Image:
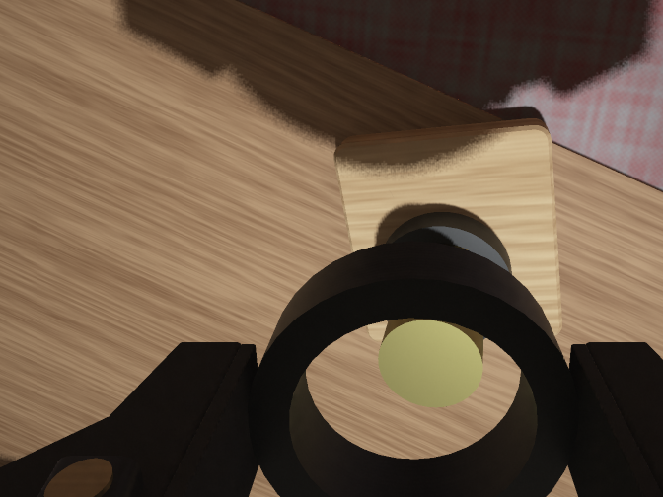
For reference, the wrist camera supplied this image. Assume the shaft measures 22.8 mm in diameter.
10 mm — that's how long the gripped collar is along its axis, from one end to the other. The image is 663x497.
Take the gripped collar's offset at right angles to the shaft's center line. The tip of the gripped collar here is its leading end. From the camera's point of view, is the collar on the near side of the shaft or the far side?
The near side.
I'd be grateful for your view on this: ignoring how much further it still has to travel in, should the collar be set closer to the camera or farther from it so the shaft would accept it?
farther
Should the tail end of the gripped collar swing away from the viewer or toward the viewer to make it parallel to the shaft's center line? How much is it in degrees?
away, 3.7°
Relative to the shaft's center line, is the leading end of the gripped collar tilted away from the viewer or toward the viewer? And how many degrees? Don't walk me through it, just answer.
away, 3.7°
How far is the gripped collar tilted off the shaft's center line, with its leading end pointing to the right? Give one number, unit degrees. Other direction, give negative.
-7.4
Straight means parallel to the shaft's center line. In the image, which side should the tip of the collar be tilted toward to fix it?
Right
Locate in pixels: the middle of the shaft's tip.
[429, 365]
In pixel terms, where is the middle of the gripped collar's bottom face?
[413, 372]
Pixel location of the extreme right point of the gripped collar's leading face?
[553, 389]
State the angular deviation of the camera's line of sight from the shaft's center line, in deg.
39.7°
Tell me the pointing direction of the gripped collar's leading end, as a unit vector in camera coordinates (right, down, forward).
[0.00, -0.28, 0.96]
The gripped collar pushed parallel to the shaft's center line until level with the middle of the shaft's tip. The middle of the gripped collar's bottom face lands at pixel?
[439, 241]
